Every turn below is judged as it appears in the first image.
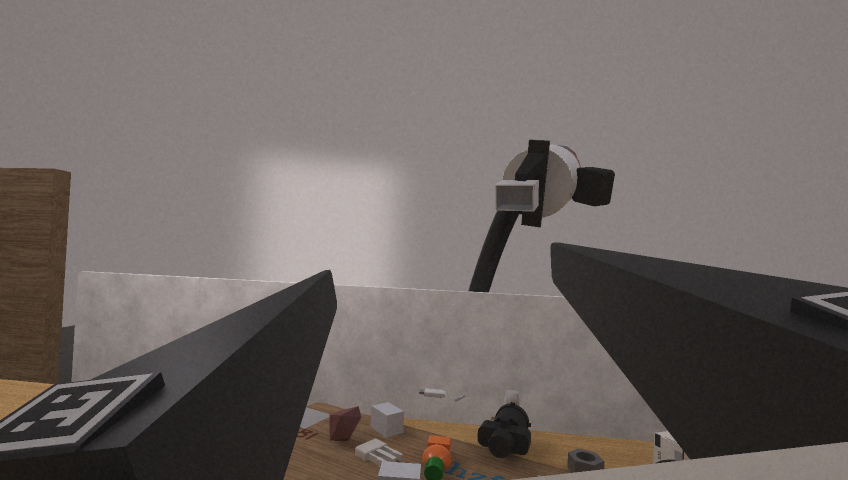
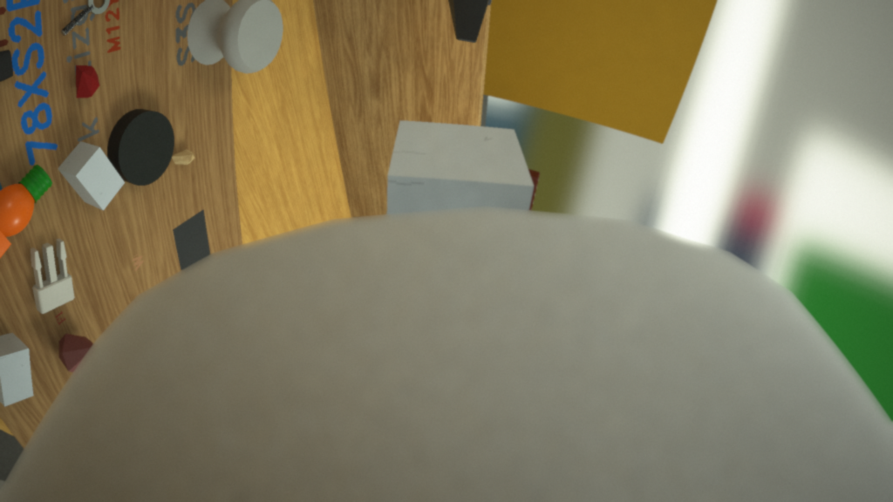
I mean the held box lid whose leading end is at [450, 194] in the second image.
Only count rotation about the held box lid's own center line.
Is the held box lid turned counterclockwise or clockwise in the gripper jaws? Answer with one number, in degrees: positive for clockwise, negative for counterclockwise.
-5

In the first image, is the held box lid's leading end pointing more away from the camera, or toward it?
Toward

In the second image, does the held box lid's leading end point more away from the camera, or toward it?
Away
